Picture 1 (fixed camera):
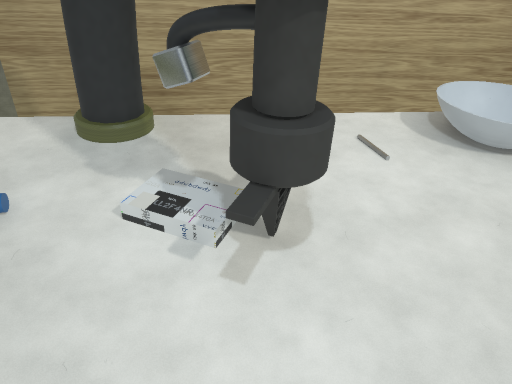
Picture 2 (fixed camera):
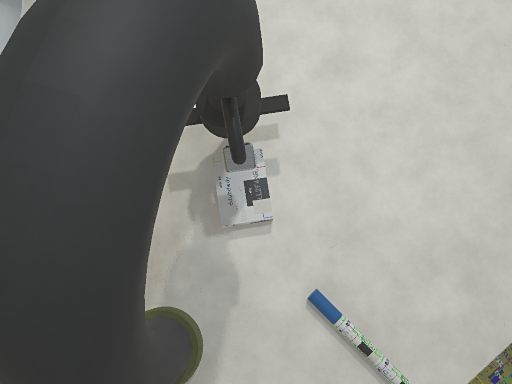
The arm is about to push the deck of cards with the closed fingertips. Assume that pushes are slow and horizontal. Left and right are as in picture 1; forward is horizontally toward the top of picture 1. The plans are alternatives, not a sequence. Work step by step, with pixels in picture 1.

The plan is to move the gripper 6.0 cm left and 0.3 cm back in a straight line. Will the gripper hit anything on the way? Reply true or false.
Path of the gripper's tip: [272, 233] to [196, 233]
Height above the table: 0.4 cm to 0.4 cm
After 3.4 cm, a finger hits the deck of cards at [220, 223].
Answer: true

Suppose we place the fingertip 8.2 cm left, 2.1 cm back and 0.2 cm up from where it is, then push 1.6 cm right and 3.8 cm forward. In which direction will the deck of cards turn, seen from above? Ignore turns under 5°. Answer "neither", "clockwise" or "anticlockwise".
Center of mass: [186, 204]
Path: [162, 245] to [190, 215]
Looking along the push, its line passes 0.9 cm right of the center of mass.
Pushing on the right turns it counterclockwise.
Answer: anticlockwise

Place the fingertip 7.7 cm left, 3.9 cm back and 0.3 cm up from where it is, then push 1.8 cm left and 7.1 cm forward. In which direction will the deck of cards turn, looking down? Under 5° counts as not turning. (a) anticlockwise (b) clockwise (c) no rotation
Center of mass: [186, 204]
Path: [164, 261] to [159, 202]
Looking along the push, its line passes 2.2 cm left of the center of mass.
Pushing on the left turns it clockwise.
Answer: b

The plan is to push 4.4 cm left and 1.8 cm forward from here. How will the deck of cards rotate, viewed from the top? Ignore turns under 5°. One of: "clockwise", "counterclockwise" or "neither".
Center of mass: [186, 204]
Path: [272, 233] to [218, 217]
The line of the push goes through the center of mass.
That leaves almost no lever to turn it.
Answer: neither

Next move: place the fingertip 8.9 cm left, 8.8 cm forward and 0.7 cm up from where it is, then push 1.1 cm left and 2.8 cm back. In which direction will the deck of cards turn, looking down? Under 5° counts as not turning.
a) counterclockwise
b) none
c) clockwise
Center of mass: [186, 204]
Path: [178, 166] to [160, 181]
Looking along the push, its line passes 3.8 cm right of the center of mass.
Pushing on the right turns it counterclockwise.
Answer: a
